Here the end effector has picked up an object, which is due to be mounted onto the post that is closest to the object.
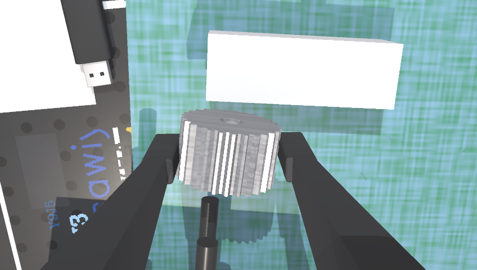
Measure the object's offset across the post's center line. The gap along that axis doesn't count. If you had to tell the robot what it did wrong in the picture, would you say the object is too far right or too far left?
I'd say it's too far right.
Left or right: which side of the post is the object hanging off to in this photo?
right
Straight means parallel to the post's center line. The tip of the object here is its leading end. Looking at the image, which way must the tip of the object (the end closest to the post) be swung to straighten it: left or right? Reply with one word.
right
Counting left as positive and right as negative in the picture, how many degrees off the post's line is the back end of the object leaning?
-2°
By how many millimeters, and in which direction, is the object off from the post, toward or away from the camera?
2 mm away from the camera
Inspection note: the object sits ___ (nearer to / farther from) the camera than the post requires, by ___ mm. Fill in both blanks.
Farther from, 2 mm
